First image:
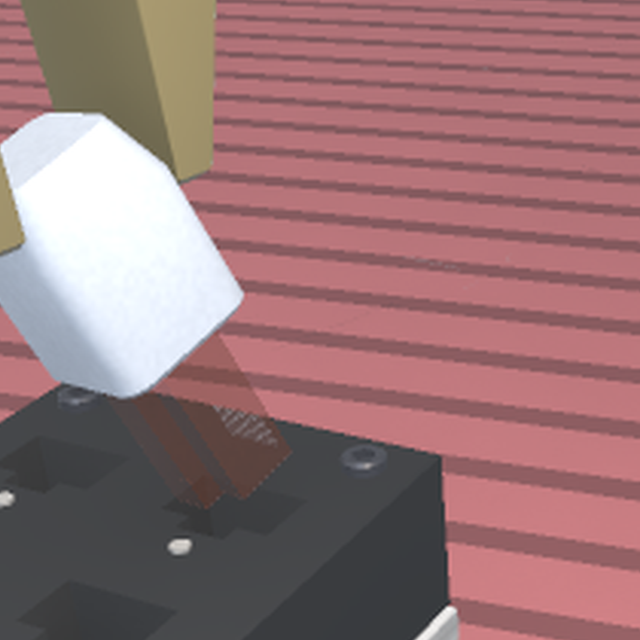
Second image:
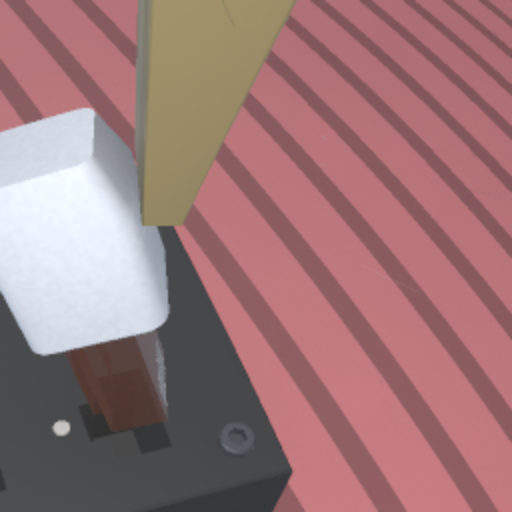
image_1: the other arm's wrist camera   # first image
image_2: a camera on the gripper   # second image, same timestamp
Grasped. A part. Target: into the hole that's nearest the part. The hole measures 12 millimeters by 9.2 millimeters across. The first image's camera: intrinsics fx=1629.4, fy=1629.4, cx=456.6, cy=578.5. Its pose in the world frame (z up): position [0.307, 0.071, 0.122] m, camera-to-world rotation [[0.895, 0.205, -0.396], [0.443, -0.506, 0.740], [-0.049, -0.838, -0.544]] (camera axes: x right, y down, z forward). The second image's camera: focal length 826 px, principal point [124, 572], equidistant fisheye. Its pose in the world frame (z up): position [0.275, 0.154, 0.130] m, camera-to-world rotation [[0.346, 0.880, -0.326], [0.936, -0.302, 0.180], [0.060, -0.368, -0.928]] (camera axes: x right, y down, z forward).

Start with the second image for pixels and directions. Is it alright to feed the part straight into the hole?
No. Swing the part's tail end 21 degrees to the right and 8 degrees nearer to the camera, pivoting on its bottom. Twist it 17 degrees anticlockwise, as seen from its tail end. Shift the part 1 mm to the left and 1 mm nearer to the camera. Then slide it straight in.
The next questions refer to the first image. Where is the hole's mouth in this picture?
[234, 504]
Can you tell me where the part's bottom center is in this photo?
[233, 466]
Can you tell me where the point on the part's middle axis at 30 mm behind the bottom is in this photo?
[56, 198]
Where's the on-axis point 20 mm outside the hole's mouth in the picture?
[206, 306]
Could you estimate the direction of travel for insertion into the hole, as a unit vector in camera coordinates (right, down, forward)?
[0.05, 0.84, 0.54]
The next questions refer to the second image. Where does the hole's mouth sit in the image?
[128, 412]
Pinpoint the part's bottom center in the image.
[139, 391]
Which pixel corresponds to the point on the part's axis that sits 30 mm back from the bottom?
[52, 185]
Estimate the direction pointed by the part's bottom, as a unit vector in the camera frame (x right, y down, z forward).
[0.28, 0.50, 0.82]
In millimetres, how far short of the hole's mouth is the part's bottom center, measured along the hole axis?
3 mm
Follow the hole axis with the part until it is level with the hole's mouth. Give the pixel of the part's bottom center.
[137, 406]
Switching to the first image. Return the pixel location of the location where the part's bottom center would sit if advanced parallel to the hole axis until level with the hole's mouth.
[237, 497]
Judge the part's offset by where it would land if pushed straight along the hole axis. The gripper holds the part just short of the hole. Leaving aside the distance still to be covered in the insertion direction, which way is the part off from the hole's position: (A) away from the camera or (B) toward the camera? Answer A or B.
A
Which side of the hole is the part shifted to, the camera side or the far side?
The far side, 1 mm.
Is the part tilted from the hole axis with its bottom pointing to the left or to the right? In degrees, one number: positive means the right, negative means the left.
22
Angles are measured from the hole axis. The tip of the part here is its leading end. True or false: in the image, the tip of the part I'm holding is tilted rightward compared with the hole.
True
